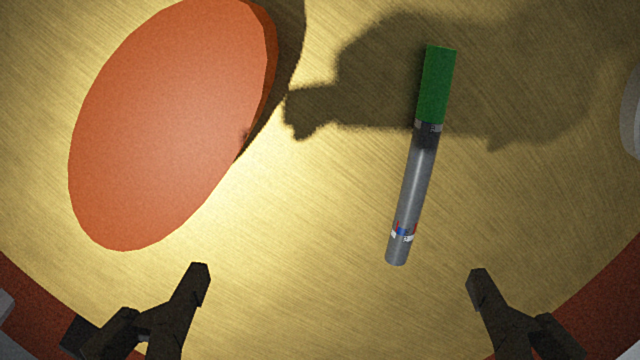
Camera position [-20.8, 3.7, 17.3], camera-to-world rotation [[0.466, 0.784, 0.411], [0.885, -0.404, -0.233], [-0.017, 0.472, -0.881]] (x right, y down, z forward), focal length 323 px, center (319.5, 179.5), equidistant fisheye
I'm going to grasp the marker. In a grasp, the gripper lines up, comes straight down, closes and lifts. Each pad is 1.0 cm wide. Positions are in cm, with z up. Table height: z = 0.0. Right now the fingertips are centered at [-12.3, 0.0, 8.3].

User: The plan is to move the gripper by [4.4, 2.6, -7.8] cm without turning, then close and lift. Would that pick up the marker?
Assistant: Yes.
